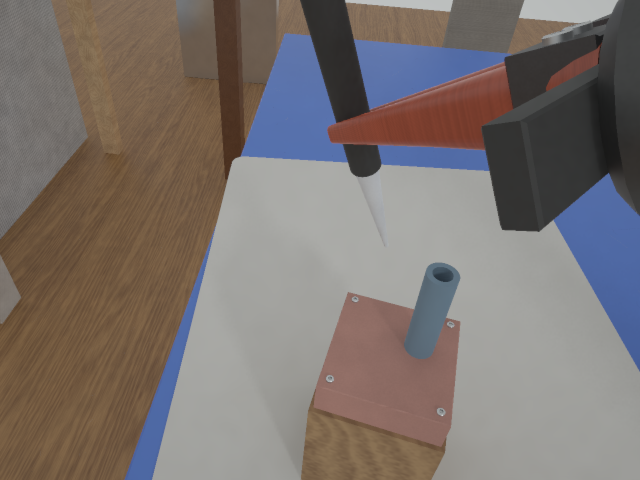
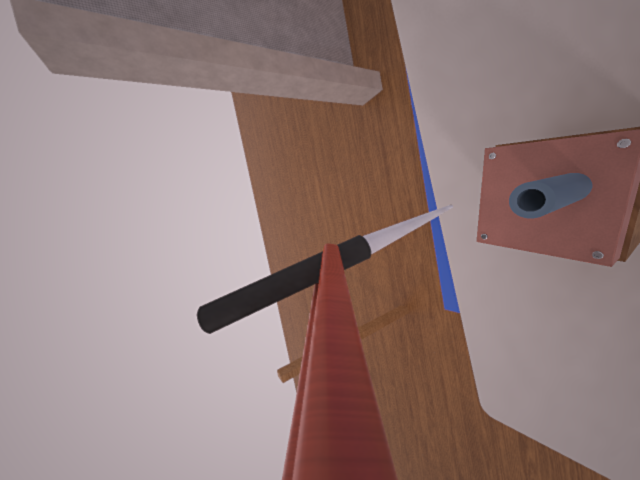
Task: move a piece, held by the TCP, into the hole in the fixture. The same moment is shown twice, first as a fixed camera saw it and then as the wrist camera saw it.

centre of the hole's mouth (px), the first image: (443, 274)
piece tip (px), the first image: (386, 246)
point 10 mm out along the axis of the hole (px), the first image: (448, 258)
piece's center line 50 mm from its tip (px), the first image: (365, 167)
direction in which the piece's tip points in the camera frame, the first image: [0.27, 0.60, 0.75]
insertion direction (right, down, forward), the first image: [-0.06, 0.75, 0.66]
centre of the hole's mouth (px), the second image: (530, 200)
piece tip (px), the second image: (451, 206)
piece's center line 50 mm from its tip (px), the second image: (365, 246)
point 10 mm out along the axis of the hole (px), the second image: (520, 203)
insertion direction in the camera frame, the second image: [0.84, -0.20, 0.50]
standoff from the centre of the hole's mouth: 11.1 mm
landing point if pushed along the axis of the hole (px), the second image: (463, 203)
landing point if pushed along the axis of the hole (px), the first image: (382, 263)

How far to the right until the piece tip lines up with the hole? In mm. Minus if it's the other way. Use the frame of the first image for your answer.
27.6

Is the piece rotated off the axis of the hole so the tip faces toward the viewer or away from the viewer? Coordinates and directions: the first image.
away

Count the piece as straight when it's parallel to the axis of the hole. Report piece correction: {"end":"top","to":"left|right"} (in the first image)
{"end":"top","to":"right"}

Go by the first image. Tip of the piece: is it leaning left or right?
Right.

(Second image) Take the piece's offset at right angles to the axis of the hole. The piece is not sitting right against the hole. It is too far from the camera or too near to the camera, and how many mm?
Too far from the camera, by 27.0 mm.
